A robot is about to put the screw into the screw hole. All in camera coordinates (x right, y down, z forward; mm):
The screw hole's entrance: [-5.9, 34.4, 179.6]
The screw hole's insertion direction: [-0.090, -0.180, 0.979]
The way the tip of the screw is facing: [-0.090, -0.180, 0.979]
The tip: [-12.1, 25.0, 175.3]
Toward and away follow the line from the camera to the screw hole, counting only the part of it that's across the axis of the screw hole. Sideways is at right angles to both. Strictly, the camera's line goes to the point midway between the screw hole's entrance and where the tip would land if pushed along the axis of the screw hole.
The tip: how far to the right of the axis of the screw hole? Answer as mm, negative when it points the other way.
-5
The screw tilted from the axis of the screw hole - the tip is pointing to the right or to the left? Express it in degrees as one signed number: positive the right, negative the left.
0
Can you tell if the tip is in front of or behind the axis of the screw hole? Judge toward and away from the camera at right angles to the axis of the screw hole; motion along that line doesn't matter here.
In front
